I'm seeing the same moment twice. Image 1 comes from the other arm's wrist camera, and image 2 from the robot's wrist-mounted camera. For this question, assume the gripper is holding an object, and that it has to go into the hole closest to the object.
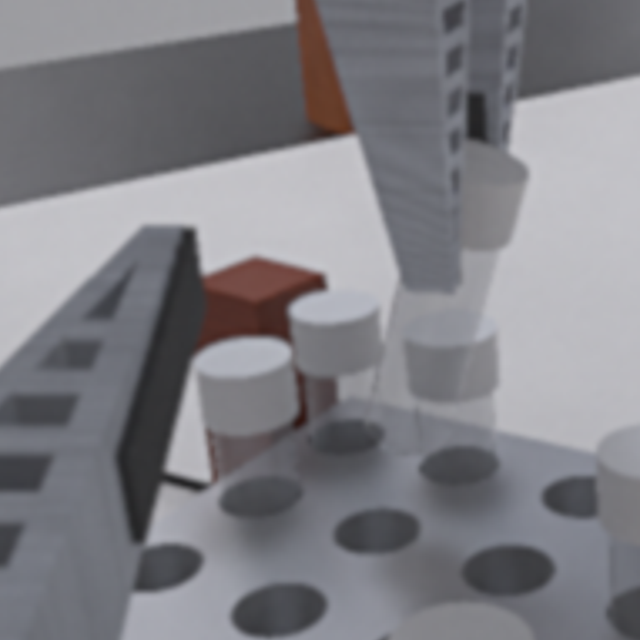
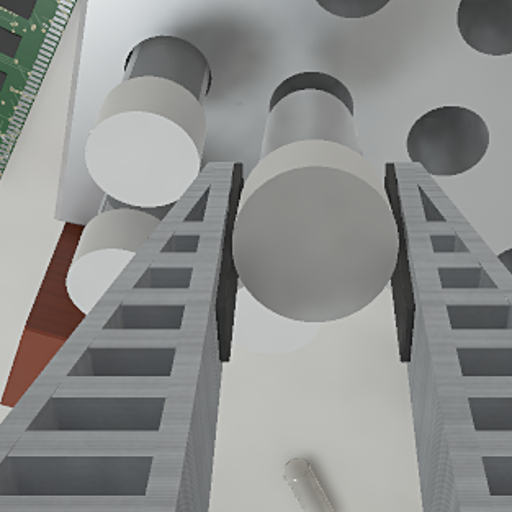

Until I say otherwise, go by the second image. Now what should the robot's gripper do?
Swing the object's rear end 17.6° farther from the camera, pivoting on its leading end. Shift the object 9 mm farther from the camera. Then push it straight in.
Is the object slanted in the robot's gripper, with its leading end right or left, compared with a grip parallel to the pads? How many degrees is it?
Left, 0.6°
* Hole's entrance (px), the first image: [377, 530]
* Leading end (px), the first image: [405, 433]
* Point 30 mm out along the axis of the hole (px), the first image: [366, 413]
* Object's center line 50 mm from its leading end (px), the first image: [456, 234]
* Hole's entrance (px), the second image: [311, 109]
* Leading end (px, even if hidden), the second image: [310, 132]
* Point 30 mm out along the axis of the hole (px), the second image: [311, 178]
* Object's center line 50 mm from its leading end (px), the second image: [313, 207]
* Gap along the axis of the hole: 26 mm
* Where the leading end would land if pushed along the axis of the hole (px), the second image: [309, 76]
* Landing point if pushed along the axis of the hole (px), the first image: [414, 534]
